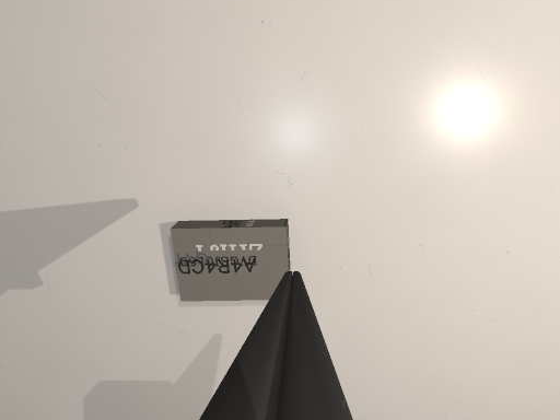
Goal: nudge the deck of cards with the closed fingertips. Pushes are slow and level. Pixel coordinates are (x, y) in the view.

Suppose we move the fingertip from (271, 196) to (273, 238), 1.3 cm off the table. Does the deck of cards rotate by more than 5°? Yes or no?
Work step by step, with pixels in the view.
In the view, it goes mostly down.
The center of mass is at (234, 260).
The push's line passes right of the center of mass.
Pushing down, right of the center of mass, turns it clockwise.
Answer: Yes
